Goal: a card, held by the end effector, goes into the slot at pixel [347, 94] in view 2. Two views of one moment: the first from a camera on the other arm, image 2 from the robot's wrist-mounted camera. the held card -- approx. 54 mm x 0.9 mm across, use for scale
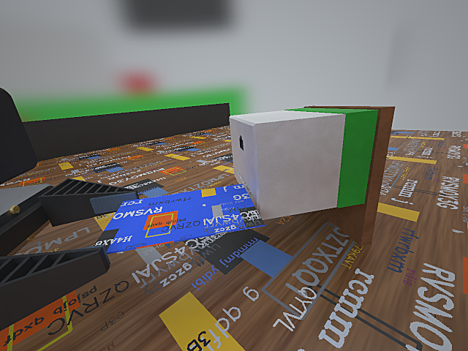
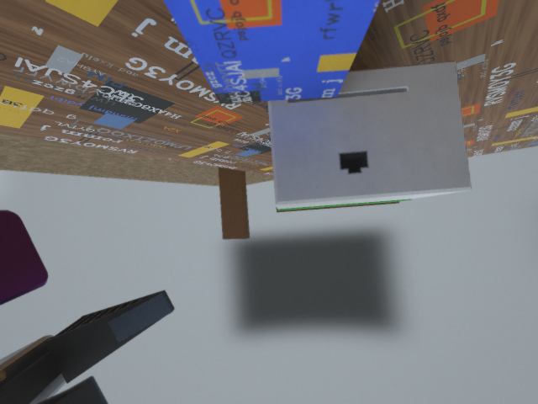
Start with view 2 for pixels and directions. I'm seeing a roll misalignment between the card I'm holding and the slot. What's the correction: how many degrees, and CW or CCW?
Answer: 2° CCW

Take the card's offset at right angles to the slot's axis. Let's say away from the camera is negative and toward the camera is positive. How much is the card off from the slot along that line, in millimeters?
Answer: +10.4 mm

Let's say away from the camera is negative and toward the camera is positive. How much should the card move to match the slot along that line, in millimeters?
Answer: -10.4 mm

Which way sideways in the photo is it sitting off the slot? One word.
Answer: left

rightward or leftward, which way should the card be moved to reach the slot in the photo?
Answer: rightward
